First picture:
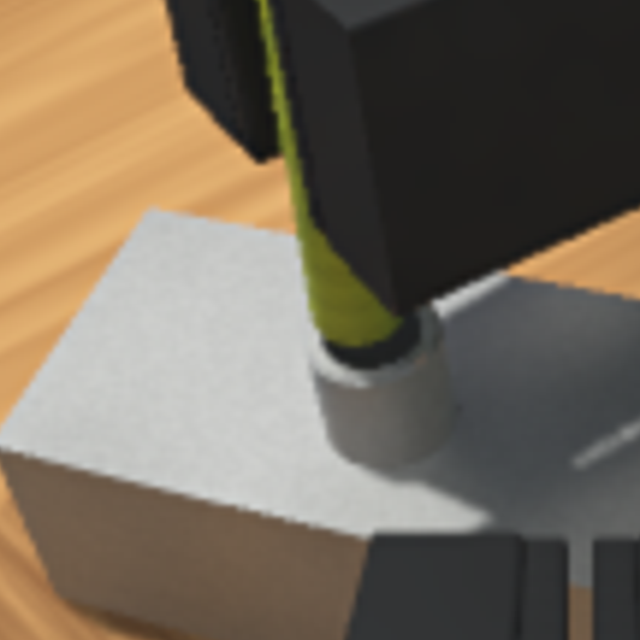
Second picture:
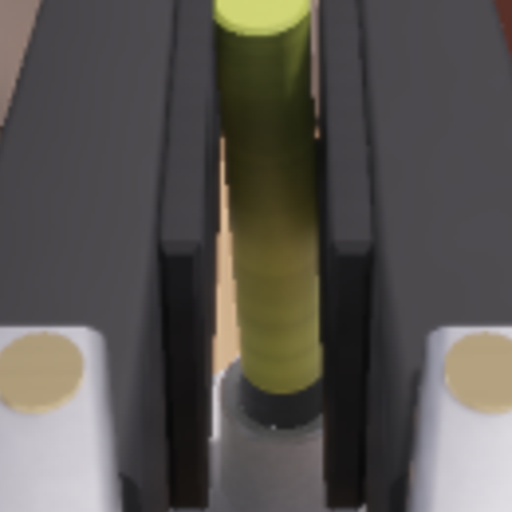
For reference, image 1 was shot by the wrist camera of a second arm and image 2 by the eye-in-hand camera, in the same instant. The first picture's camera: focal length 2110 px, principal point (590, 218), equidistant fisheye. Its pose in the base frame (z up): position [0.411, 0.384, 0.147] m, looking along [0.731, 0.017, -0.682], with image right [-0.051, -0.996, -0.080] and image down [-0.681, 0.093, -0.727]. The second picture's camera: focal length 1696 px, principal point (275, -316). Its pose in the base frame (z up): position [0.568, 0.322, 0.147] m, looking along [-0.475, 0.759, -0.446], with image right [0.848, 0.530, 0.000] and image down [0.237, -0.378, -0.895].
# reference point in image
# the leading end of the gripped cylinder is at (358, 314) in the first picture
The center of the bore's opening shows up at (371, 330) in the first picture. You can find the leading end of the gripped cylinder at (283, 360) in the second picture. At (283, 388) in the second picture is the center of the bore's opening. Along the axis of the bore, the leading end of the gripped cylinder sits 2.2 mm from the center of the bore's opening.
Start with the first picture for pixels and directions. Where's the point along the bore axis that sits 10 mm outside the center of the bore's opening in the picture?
(350, 232)
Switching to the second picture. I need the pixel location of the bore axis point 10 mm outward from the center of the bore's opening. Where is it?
(283, 295)
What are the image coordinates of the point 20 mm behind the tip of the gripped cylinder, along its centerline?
(271, 173)
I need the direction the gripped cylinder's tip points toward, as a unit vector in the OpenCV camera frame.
[0.05, 0.88, 0.48]
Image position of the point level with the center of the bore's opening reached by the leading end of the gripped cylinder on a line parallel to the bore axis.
(283, 380)
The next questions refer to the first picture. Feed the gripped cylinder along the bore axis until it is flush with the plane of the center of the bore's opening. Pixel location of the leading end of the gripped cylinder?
(362, 335)
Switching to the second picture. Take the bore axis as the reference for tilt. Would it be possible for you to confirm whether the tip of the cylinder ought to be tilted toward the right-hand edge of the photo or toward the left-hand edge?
It ought to be tilted toward the left-hand edge.
